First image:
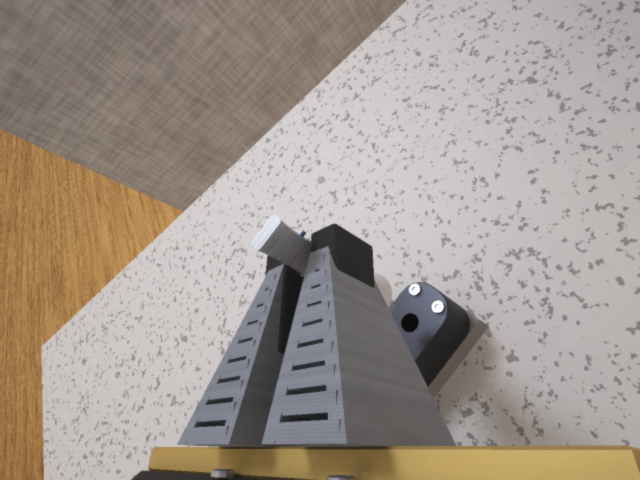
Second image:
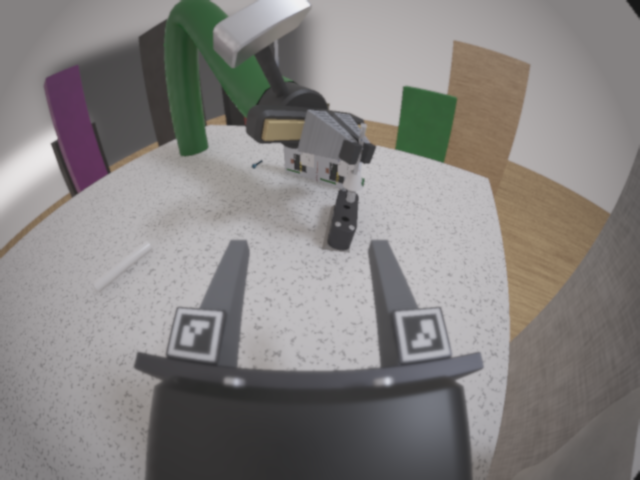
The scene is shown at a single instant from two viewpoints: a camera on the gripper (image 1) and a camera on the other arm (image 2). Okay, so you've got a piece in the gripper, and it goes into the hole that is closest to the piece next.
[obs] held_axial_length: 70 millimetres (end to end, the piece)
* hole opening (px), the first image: [409, 322]
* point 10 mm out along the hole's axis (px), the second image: [348, 210]
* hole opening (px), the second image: [345, 219]
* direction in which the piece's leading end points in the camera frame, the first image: [0.53, 0.39, 0.76]
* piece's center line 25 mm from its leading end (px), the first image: [354, 288]
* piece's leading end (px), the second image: [350, 200]
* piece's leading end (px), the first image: [386, 307]
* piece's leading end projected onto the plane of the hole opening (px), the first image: [412, 322]
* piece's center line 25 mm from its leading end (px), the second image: [354, 176]

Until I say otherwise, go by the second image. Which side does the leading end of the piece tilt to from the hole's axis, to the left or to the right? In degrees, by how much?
5 deg right

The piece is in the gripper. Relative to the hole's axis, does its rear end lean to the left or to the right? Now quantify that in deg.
5 deg left
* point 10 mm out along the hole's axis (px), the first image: [398, 316]
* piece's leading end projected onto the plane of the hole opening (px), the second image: [344, 219]

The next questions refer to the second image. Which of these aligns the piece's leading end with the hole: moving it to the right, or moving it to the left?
right

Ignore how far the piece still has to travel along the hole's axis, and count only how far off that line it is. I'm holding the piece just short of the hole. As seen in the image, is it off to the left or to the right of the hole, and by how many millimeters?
To the left, 0.8 mm

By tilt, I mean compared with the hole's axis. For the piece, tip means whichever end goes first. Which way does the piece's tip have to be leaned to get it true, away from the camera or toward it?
Toward

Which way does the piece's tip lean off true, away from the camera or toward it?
Away
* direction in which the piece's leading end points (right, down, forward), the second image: [-0.05, 0.70, 0.71]

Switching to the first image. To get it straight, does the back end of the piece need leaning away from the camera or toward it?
Away from the camera

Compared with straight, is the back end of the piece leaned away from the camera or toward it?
Toward the camera
